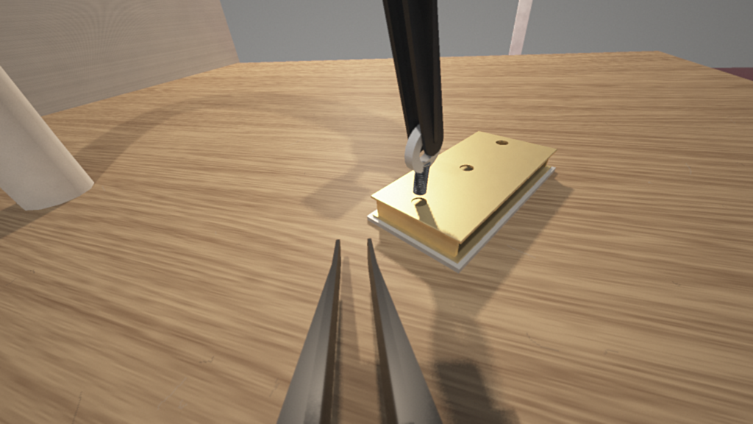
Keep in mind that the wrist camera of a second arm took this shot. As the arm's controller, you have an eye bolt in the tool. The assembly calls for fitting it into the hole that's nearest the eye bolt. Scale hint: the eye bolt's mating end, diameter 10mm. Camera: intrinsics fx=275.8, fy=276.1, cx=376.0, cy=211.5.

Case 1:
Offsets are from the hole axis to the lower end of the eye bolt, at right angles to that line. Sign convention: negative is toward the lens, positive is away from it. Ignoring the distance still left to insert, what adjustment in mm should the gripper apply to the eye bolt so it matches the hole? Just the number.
-4

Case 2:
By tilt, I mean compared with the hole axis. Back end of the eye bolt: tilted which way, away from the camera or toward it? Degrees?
Toward the camera, 4°

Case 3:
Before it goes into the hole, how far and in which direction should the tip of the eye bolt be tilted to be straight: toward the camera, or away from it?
4° toward the camera

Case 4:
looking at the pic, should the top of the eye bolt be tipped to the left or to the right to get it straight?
left
